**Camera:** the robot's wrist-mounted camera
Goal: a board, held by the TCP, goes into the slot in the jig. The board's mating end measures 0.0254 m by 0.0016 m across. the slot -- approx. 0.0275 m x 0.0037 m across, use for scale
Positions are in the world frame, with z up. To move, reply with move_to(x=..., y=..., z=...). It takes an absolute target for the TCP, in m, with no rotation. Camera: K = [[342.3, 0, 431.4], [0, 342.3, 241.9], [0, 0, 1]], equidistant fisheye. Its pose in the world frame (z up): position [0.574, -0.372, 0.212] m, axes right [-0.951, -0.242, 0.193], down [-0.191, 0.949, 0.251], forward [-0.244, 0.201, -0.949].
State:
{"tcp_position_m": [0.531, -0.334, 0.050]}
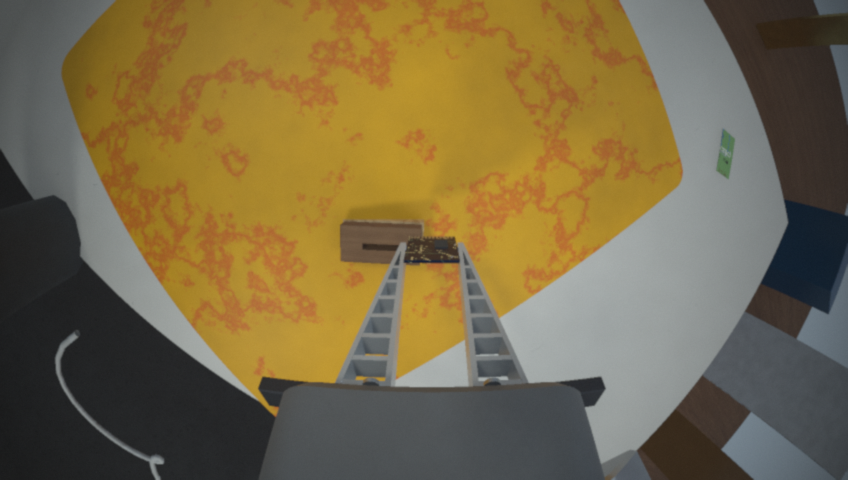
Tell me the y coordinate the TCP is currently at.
-0.334 m
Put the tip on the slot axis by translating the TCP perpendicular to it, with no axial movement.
move_to(x=0.555, y=-0.320, z=0.045)
